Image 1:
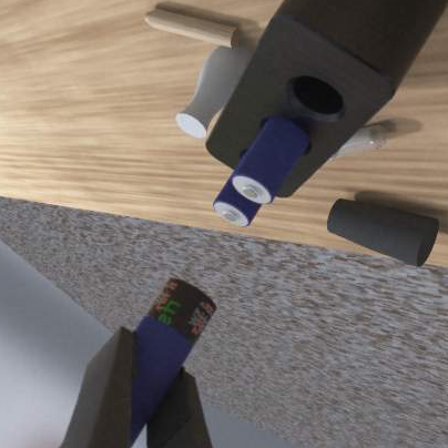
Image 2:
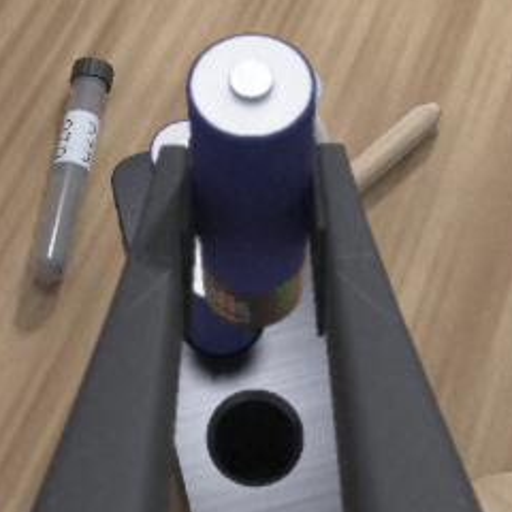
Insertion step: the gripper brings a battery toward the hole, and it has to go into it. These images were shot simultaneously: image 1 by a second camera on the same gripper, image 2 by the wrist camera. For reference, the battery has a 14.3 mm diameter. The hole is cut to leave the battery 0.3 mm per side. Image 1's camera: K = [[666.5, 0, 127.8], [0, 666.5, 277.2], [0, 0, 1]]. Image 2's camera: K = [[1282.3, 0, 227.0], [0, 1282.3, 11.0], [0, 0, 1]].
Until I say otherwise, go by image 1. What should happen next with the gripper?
It's lined up and straight, so guide it straight in.
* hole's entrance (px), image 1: (315, 99)
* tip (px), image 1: (192, 293)
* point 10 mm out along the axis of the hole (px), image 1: (297, 127)
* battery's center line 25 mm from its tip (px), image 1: (139, 378)
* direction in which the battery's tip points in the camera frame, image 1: [0.54, -0.81, 0.24]
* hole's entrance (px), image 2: (255, 436)
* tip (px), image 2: (253, 281)
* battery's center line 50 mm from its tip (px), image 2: (251, 84)
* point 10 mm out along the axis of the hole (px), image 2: (254, 417)
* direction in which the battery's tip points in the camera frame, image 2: [0.02, 0.60, 0.80]
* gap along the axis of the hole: 64 mm
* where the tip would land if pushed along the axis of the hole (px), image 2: (254, 436)
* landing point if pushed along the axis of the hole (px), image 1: (315, 99)
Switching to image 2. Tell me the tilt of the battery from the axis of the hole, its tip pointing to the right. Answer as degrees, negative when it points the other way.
0
